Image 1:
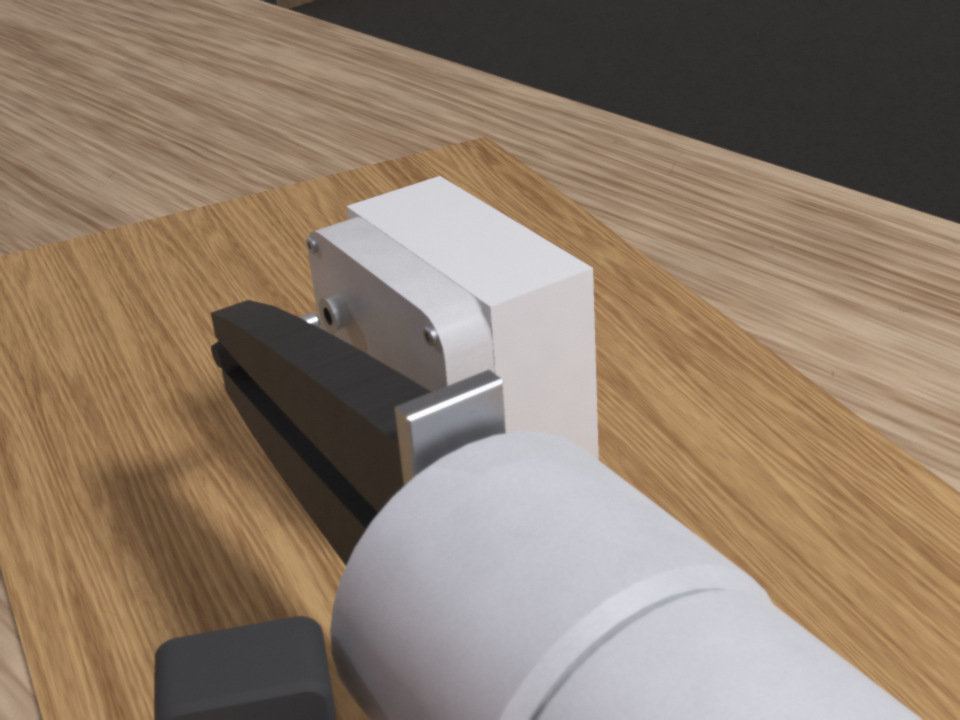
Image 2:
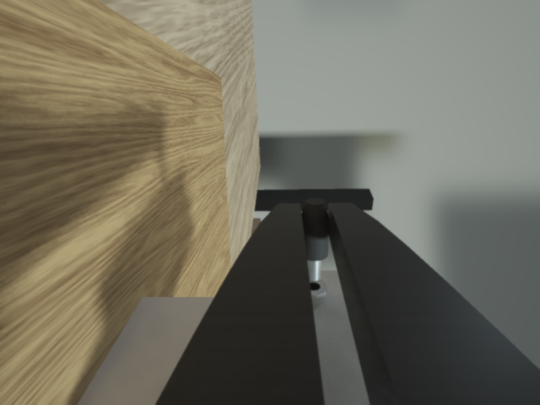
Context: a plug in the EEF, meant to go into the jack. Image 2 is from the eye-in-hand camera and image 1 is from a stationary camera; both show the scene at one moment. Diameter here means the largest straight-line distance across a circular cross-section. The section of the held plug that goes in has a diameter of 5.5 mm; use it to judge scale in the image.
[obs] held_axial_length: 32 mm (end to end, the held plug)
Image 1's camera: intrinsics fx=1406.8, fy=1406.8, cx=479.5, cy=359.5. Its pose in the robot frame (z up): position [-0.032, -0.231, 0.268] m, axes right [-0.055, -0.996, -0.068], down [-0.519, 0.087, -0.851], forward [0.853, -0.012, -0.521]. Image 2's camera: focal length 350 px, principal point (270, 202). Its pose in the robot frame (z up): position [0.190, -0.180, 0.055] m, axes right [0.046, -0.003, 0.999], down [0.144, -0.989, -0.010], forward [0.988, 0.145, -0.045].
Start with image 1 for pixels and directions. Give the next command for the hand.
It's lined up and straight, so guide it straight in.
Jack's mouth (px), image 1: (327, 316)
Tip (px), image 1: (317, 320)
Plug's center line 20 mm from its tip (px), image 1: (255, 342)
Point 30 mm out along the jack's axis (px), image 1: (235, 349)
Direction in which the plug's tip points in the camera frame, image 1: [0.84, -0.33, 0.43]
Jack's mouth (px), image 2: (313, 286)
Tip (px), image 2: (313, 278)
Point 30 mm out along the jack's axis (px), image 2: (314, 216)
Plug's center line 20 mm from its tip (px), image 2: (314, 232)
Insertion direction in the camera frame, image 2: [0.03, 0.93, 0.36]
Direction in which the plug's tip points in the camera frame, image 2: [0.03, 0.93, 0.36]
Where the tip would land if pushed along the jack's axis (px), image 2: (313, 286)
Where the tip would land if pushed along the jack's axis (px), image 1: (327, 316)
